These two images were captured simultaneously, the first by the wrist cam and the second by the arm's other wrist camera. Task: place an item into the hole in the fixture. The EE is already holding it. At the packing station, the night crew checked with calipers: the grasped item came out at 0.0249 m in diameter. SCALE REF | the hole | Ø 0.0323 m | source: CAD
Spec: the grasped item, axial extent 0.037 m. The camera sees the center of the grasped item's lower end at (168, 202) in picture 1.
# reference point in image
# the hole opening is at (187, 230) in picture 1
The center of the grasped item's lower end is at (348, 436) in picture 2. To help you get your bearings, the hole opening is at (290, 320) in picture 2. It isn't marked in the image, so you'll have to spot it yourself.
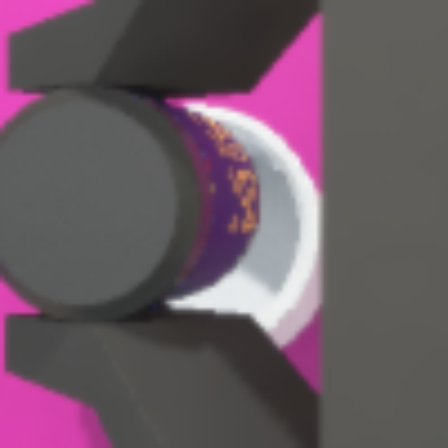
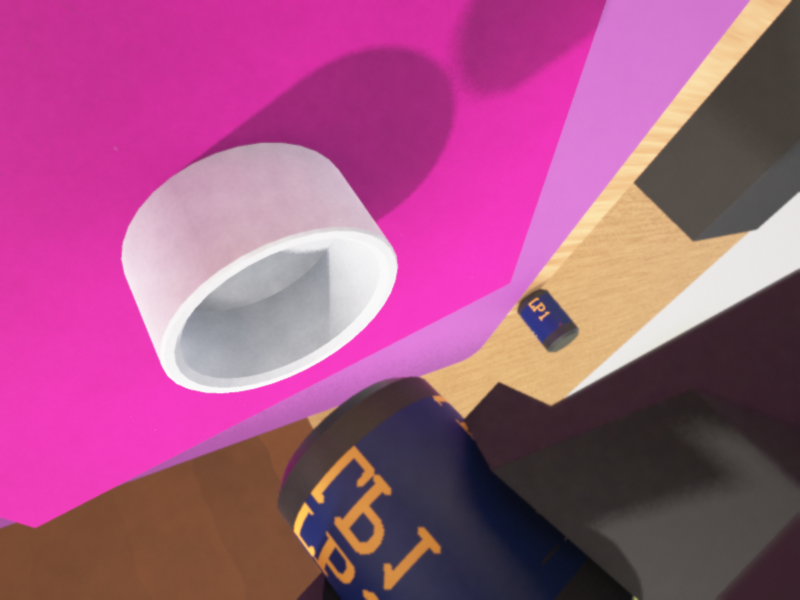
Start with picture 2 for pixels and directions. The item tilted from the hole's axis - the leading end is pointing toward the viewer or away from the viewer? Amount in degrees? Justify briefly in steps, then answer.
If it were straight, the item would be seen about 73° from end-on
It's seen about 71° from end-on
Its rear end leans 73 - 71 = 2° toward the viewer, so its leading end points away from the viewer
So: 2° away

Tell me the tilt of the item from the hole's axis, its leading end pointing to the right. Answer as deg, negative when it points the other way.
-11

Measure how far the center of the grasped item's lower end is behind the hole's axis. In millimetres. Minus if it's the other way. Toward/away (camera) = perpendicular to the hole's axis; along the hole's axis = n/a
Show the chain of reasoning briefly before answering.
Picture 2: leading end at (348, 436), hole at (290, 320)
Picture 1: leading end at (168, 202), hole at (187, 230)
Let g be the gap along the axis, d the offset away from picture 2's camera, and s the offset to the right in picture 2
s ≈ -0.6 mm
In picture 2 it looks 17.2 mm out along the axis: 0.87 g + 0.49 d = 17.2
In picture 1 it looks 4.1 mm out along the axis: 0.28 g + 0.91 d - 0.3 s = 4.1
Solving: g = 21.0 mm, d = -2.1 mm
So: -2.1

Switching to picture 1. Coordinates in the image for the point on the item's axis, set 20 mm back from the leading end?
(124, 203)

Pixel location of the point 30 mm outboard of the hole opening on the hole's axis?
(134, 187)

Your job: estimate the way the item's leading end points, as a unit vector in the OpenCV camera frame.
[0.36, 0.01, 0.93]

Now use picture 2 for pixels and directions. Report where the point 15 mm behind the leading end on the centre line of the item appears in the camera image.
(425, 526)

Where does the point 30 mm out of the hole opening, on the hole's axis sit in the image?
(388, 498)

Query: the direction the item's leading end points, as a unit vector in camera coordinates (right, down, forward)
[-0.66, -0.62, 0.43]

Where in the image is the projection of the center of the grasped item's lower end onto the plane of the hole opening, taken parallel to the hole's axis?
(283, 315)

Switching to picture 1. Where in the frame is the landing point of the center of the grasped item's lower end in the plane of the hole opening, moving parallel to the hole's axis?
(201, 230)

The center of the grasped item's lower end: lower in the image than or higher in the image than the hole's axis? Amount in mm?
0.3 mm lower

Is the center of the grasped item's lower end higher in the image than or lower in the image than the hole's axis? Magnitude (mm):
0.3 mm lower
